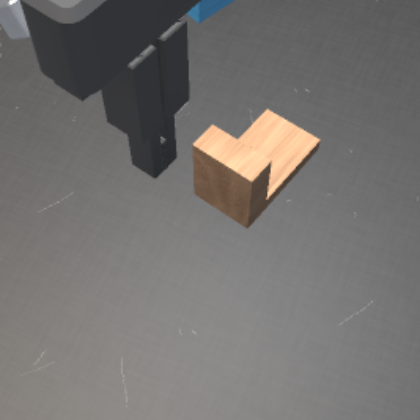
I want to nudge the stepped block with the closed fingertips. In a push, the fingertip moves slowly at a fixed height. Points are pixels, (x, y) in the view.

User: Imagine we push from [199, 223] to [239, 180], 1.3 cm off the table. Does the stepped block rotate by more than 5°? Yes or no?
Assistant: No
